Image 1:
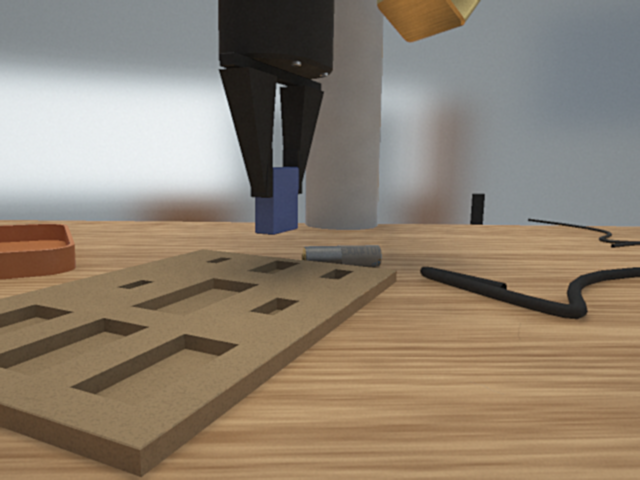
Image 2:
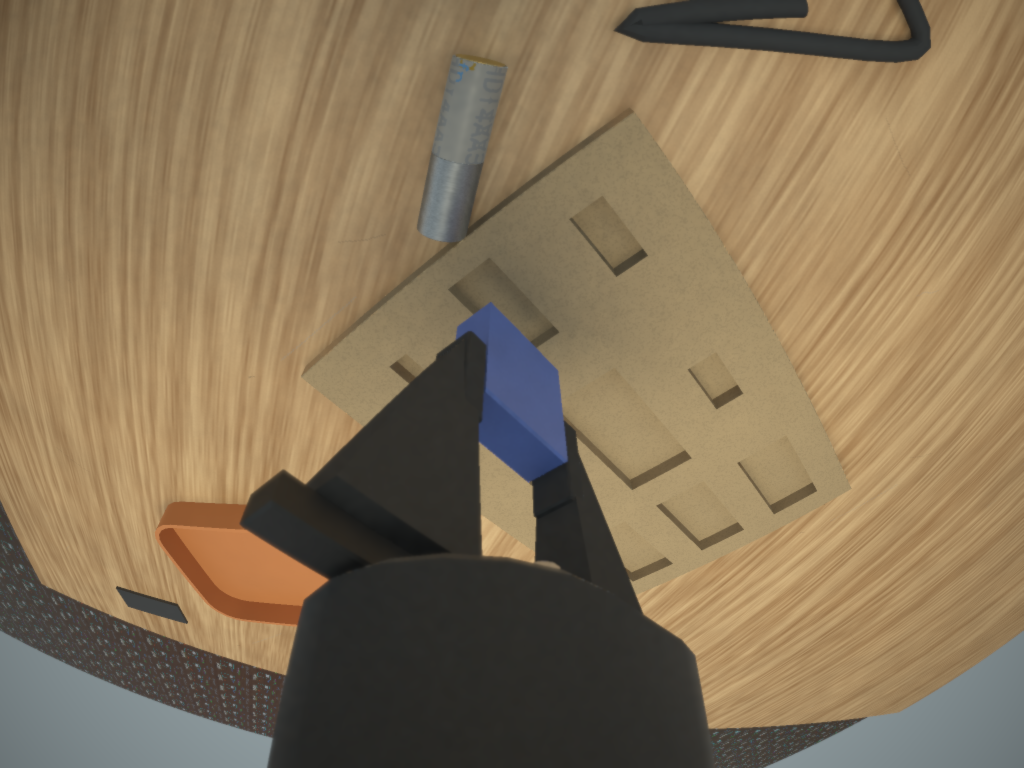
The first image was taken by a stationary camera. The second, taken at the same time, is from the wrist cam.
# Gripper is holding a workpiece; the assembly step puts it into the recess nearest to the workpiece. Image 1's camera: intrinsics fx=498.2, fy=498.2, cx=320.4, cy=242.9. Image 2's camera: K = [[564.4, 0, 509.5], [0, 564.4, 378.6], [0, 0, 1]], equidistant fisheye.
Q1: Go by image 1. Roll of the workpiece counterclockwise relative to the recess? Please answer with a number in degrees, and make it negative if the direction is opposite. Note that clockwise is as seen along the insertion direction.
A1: 0
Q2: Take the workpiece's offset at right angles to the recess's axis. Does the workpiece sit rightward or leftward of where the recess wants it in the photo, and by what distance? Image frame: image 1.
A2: Rightward, 1 mm
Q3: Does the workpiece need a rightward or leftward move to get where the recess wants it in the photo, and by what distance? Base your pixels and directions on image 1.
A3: Leftward, 1 mm
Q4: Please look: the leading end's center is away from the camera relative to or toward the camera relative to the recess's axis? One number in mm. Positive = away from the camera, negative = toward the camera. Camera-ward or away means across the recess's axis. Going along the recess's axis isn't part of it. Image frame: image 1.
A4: -1
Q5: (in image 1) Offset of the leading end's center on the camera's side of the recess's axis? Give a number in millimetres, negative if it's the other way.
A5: 1
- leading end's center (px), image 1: [277, 231]
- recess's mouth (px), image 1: [274, 266]
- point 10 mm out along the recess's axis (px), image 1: [274, 250]
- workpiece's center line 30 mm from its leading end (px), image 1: [277, 178]
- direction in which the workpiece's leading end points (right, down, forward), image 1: [-0.02, 0.99, 0.16]
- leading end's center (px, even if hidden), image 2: [509, 347]
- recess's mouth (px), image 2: [505, 311]
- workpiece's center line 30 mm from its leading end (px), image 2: [508, 421]
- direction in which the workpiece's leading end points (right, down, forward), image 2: [0.00, -0.61, 0.79]
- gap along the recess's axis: 21 mm
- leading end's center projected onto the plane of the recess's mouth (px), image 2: [509, 308]
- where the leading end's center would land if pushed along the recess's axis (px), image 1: [277, 267]
